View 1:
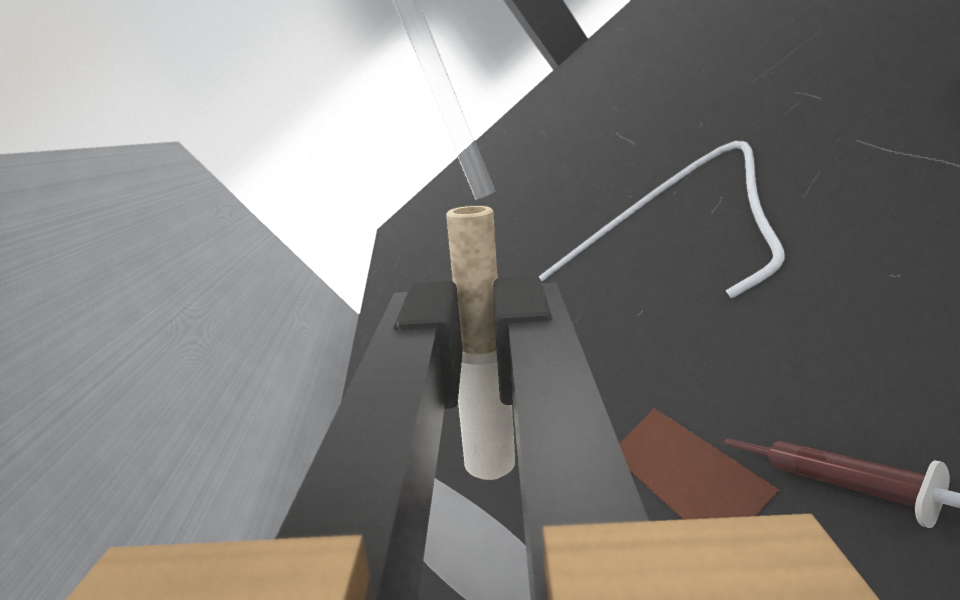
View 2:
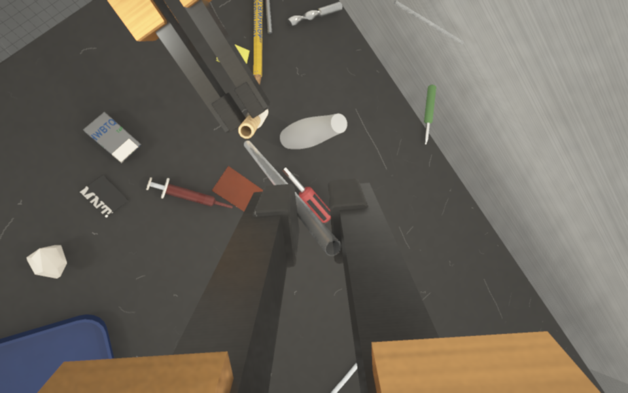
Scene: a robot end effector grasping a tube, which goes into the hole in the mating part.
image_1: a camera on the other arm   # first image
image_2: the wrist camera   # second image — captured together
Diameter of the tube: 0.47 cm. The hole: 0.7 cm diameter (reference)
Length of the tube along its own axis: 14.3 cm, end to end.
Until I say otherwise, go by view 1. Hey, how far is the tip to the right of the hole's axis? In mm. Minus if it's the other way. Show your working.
Tip at (485, 195), hole at (469, 210)
Gap along the axis ≈ 1.6 mm
Pushed straight in, it lands at (486, 202)
Its miss has a component of 17.0 px to the right
Scale that way ≈ 4.67 px/mm
Offset = 17.0 / 4.67 = 3.6 mm
So: 3.6
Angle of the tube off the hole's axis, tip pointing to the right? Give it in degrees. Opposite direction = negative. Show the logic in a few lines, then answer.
Tip at (485, 195)
30 mm back along its center line: (429, 58)
If it were straight, that would be at (475, 44)
The difference has a component of 47.2 px to the left
At about 4.94 px/mm, that's 47.2 / 4.94 = 9.6 mm
Its tail end leans asin(9.6 / 30) = 19° that way, so its tip points to the right
So: 19
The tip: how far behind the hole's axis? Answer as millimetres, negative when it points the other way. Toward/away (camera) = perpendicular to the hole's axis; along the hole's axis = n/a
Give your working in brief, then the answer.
View 1: tip at (485, 195), hole at (469, 210)
View 2: tip at (247, 144), hole at (245, 131)
Let g be the gap along the axis, d the offset away from view 1's camera, and s the offset to the right in view 1
s ≈ 3.6 mm
In view 1 it looks 2.9 mm out along the axis: 0.98 g + 0.2 d = 2.9
In view 2 it looks 5.5 mm across the axis (right is positive): 0.94 d - 0.35 s = 5.5
Solving: g = 1.5 mm, d = 7.2 mm
So: 7.2
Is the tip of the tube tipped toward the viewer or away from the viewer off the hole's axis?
Toward
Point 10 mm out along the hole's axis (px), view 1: (465, 161)
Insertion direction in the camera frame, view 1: [0.07, 0.93, 0.36]
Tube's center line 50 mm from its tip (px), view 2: (263, 163)
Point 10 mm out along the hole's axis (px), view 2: (243, 135)
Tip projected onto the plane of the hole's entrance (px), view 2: (248, 143)
